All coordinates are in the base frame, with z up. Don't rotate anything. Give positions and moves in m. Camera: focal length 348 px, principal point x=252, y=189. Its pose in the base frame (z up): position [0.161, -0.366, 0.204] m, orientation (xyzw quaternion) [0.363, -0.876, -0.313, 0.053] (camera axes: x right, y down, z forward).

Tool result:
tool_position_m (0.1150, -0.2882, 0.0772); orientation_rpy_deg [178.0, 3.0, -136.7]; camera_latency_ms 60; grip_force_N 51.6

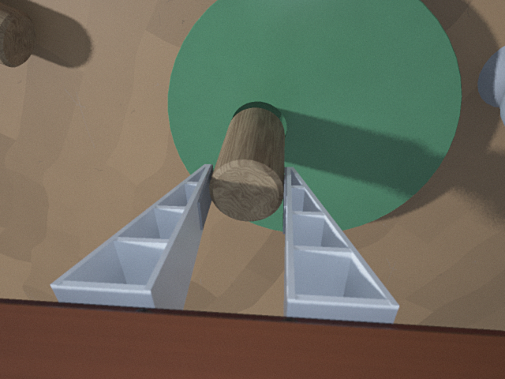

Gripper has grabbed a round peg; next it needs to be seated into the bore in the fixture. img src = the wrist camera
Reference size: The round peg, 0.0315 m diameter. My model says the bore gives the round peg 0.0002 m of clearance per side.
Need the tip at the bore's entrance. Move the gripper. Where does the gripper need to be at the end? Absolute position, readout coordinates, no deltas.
(0.1151, -0.2893, 0.0725)
